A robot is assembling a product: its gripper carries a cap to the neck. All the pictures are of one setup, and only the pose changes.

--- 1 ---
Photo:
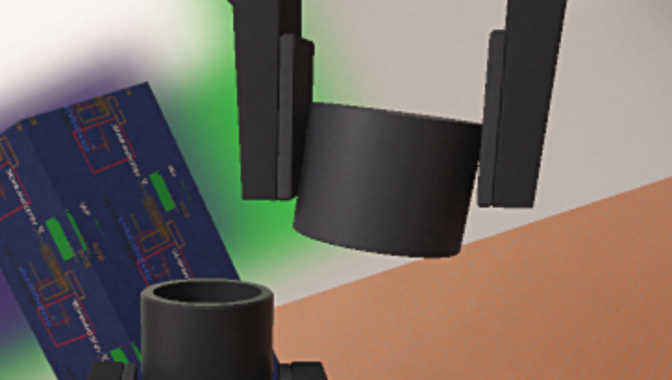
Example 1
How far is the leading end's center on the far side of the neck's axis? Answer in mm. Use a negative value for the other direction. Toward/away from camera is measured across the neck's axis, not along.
-6.5
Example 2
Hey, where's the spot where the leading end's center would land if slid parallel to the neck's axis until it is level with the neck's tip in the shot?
x=371, y=301

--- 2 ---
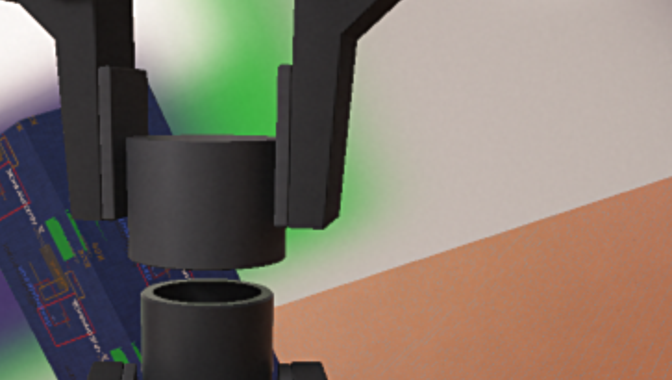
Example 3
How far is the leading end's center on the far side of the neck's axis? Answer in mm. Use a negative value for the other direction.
0.0
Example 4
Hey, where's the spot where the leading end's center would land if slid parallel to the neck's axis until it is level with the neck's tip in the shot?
x=207, y=291

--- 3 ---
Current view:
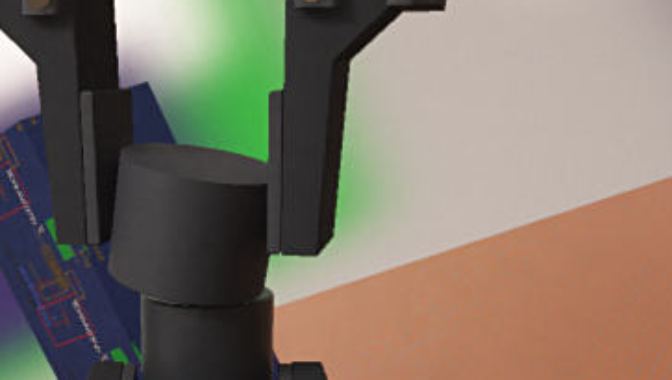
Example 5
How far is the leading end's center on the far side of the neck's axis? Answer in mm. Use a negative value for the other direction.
-1.1
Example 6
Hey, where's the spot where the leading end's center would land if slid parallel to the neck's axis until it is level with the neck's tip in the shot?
x=186, y=292

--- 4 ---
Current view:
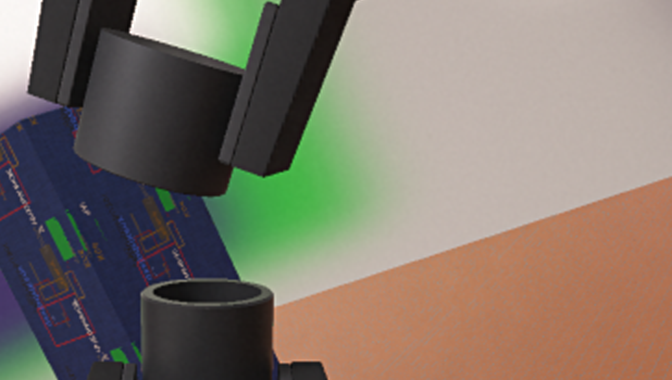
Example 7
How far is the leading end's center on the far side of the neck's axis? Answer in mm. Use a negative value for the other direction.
3.6
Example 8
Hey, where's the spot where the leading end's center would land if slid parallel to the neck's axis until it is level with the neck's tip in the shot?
x=152, y=287

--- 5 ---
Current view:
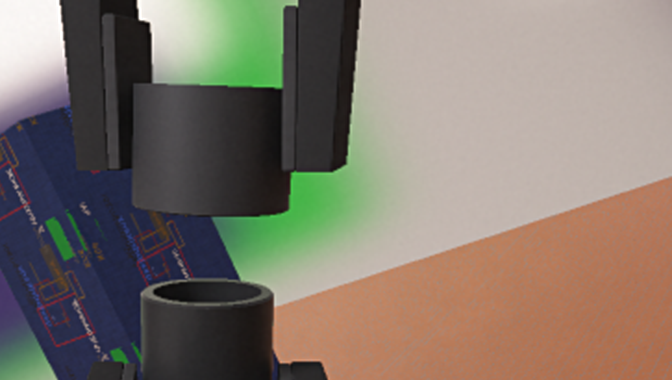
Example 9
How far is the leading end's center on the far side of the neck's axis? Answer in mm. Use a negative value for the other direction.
2.3
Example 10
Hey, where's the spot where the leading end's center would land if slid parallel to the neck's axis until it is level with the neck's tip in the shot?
x=210, y=288

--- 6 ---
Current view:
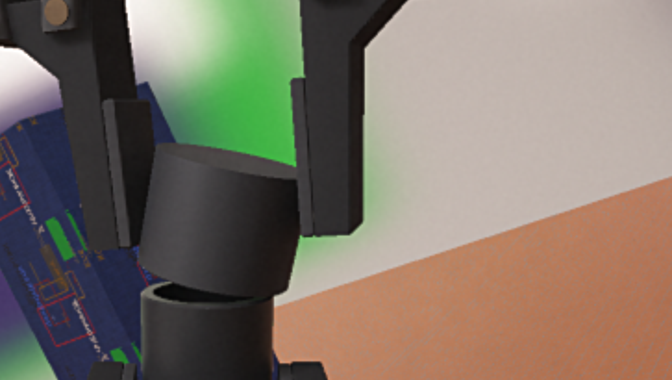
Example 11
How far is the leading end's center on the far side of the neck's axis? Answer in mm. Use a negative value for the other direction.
2.9
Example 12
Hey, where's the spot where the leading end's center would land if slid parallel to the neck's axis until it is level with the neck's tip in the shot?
x=212, y=288

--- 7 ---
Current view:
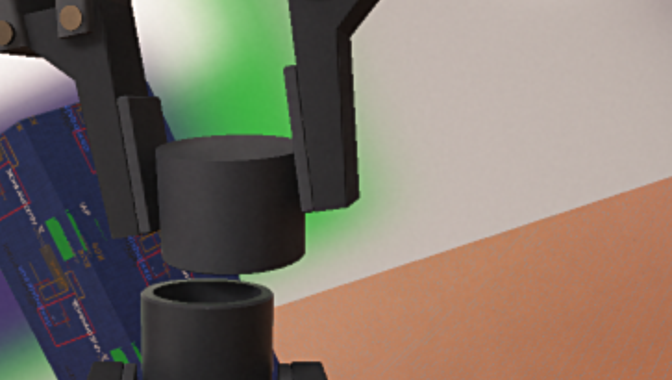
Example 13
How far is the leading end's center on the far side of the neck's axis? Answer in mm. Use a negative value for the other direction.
16.0
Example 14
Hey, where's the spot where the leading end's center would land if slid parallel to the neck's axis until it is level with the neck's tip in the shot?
x=233, y=275

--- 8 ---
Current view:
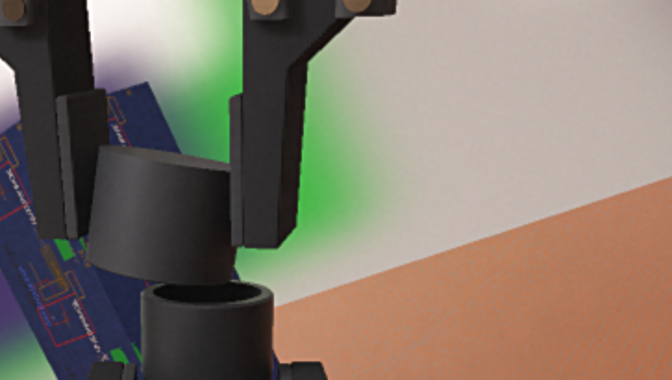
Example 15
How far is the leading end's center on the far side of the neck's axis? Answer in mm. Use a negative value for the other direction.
10.1
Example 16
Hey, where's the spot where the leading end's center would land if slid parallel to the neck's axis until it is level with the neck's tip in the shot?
x=159, y=281
